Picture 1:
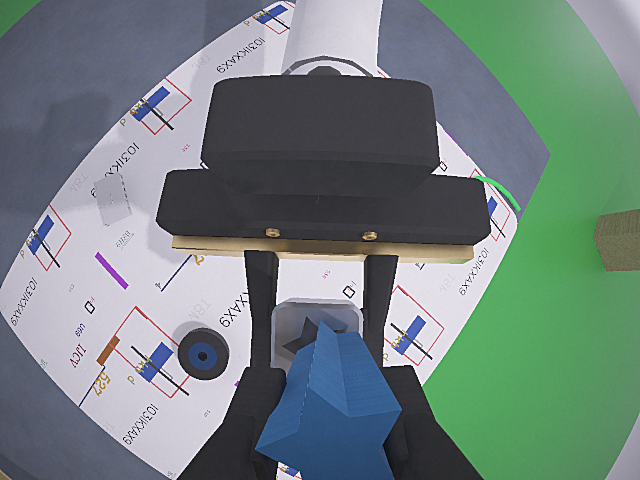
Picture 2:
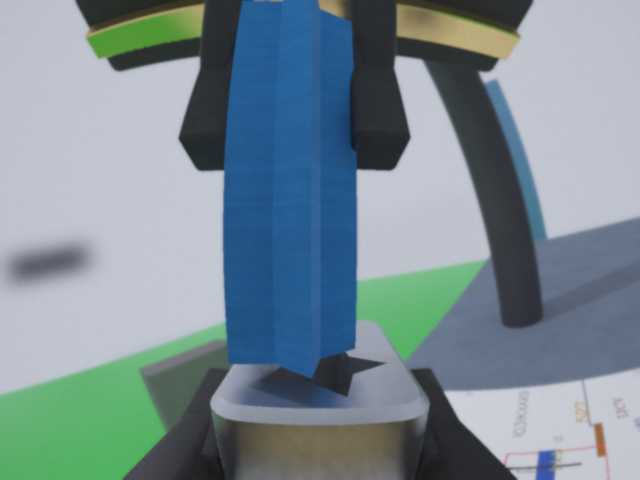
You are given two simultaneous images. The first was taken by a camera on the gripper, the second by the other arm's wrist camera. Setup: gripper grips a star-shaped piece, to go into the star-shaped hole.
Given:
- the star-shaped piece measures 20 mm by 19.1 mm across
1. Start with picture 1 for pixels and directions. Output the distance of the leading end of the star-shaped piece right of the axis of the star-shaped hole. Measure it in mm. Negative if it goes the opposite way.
4.9
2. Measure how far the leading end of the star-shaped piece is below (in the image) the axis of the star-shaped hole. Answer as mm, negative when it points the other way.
0.2
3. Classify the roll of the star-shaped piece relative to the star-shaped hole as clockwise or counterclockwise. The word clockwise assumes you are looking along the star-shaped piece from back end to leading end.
counterclockwise
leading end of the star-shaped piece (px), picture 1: (330, 350)
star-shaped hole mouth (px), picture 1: (315, 348)
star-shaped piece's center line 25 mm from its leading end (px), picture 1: (331, 376)
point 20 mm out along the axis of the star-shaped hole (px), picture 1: (312, 365)
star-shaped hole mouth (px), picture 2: (320, 365)
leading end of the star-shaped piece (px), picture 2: (290, 350)
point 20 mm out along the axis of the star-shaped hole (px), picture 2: (321, 241)
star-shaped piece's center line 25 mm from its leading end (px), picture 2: (288, 191)
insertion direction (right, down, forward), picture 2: [0.00, 1.00, 0.02]
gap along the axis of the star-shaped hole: 2.6 mm
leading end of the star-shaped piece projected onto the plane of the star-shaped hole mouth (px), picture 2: (290, 364)
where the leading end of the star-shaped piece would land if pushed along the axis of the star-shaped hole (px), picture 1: (330, 348)
